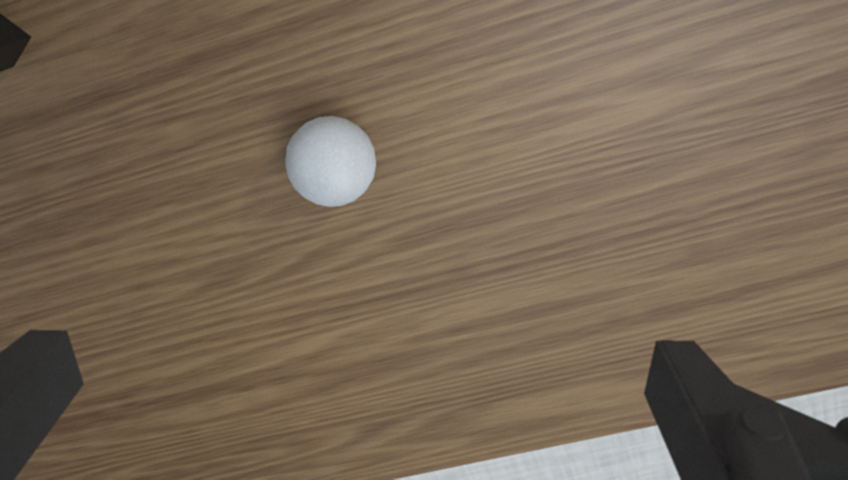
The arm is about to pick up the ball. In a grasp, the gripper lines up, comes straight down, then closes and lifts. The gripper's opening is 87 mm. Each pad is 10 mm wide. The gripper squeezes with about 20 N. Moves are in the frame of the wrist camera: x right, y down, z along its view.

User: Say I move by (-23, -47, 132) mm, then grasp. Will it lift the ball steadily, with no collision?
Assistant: Yes

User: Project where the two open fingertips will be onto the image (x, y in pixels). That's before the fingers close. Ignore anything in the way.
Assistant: (214, 158) and (454, 162)

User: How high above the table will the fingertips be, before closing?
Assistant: 19 mm
